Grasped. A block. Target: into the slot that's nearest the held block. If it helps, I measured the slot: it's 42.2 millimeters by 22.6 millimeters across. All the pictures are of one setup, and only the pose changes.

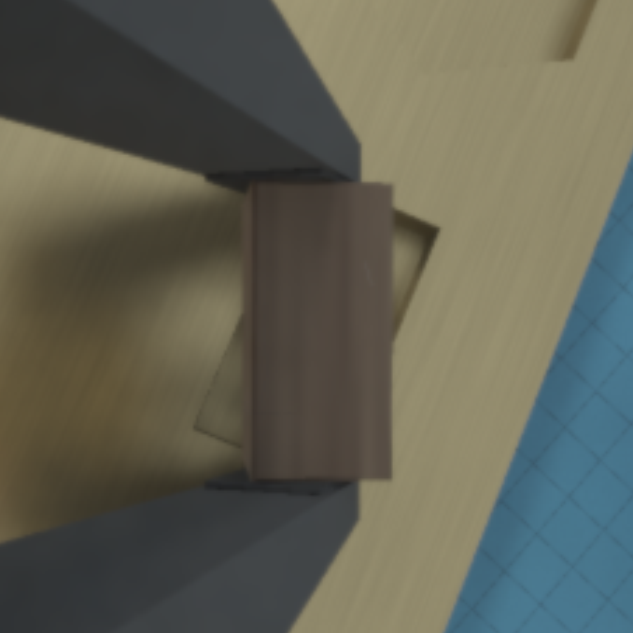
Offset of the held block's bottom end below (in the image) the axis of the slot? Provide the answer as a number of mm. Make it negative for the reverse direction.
0.9
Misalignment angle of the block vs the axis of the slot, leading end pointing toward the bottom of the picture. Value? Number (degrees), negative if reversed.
-4

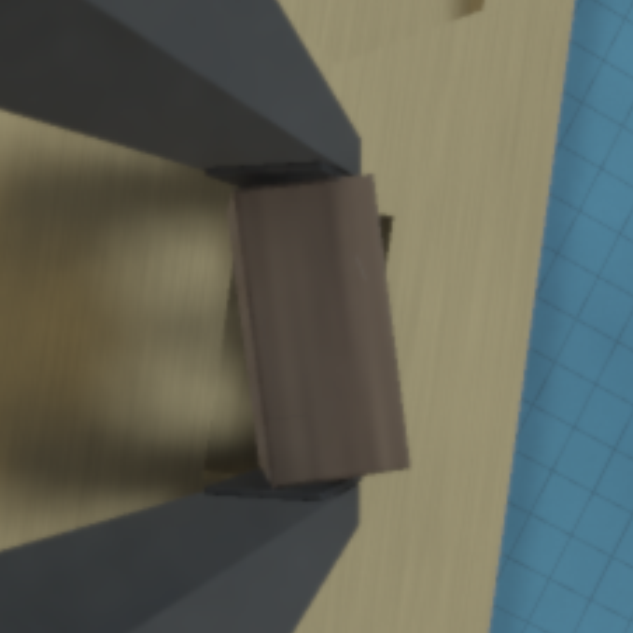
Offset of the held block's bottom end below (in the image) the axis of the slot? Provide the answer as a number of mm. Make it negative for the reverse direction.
-2.2
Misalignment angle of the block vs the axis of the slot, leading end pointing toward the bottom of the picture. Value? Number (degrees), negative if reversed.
0

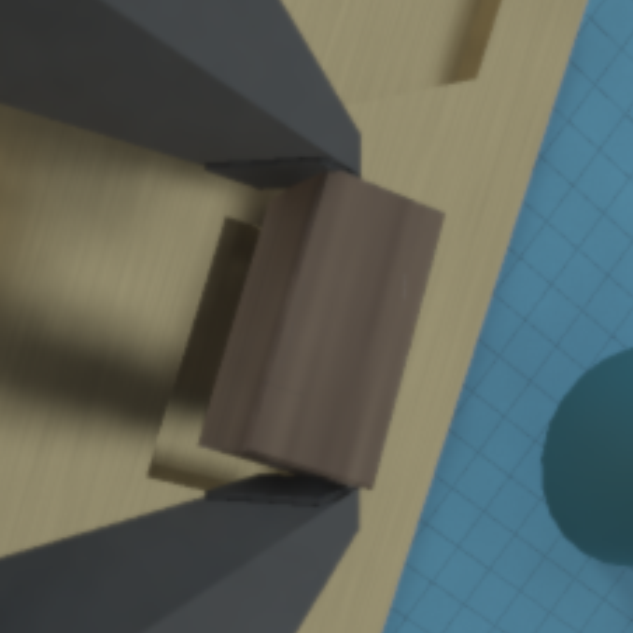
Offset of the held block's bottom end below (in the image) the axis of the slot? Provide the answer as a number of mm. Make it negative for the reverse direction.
-5.8
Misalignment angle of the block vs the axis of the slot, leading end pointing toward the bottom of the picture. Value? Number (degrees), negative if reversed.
12

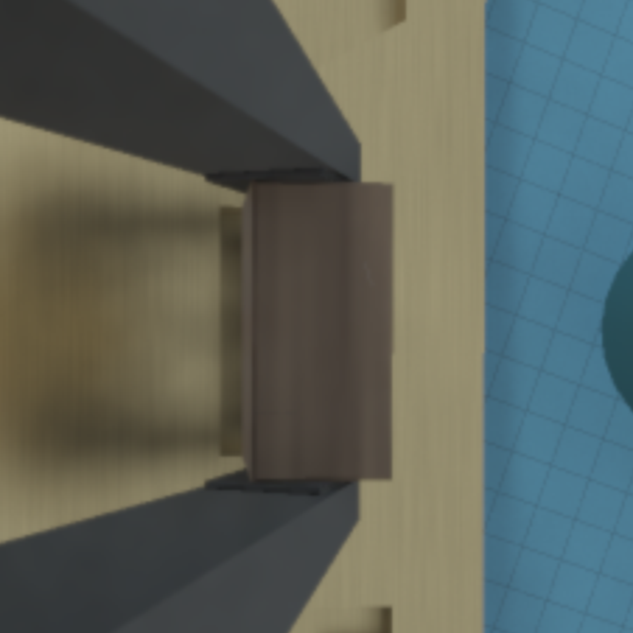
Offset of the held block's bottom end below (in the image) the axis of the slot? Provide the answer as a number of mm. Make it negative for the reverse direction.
0.0
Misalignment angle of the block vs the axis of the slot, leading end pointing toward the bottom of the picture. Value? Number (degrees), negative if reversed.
0

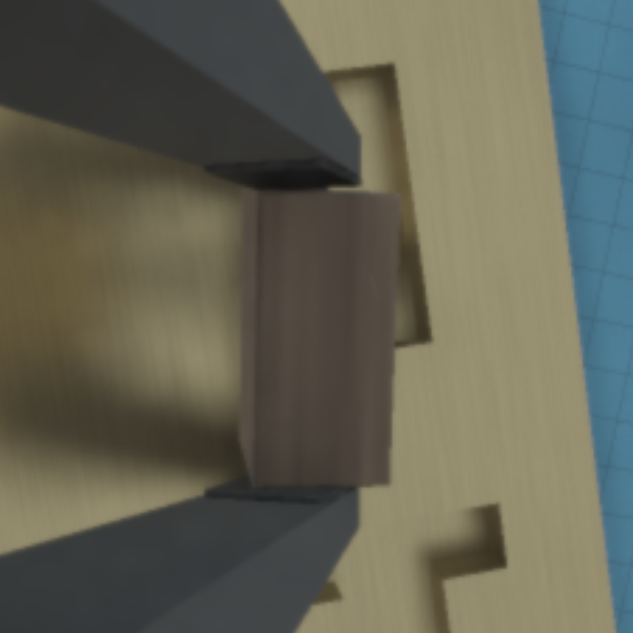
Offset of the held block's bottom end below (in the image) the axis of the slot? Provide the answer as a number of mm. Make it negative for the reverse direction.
15.0
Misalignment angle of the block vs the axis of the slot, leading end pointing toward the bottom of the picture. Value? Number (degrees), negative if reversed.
-6
